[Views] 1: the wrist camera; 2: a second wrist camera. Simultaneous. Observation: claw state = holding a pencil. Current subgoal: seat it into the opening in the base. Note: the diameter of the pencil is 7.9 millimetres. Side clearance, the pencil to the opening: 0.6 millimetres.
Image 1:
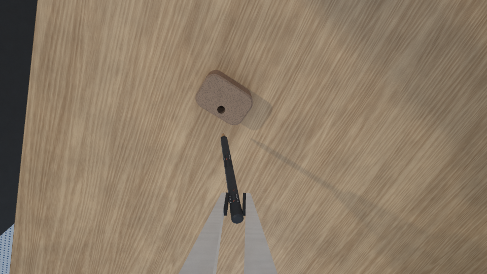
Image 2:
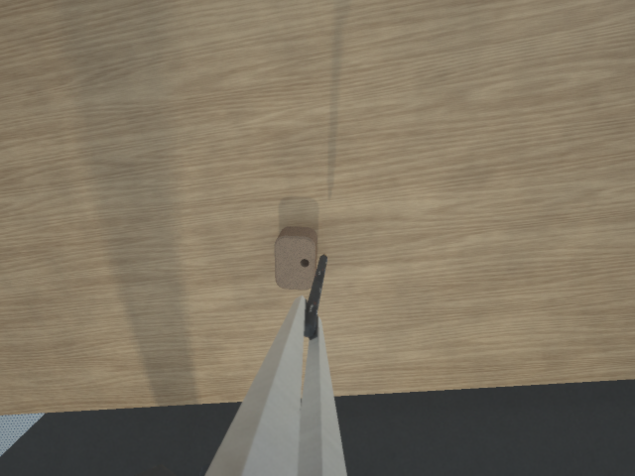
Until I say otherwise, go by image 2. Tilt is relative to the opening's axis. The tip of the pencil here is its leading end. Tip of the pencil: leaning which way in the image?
Right
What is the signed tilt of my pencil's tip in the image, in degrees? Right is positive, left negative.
3°
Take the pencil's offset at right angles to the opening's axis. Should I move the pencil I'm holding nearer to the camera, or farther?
I should move it farther.
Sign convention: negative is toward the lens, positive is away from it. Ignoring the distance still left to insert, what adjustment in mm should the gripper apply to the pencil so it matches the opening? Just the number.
18
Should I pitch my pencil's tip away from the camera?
No.
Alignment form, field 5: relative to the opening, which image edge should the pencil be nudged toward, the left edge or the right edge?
Left edge
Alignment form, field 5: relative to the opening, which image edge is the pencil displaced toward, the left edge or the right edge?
Right edge
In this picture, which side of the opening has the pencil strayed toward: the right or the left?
It has strayed toward the right.
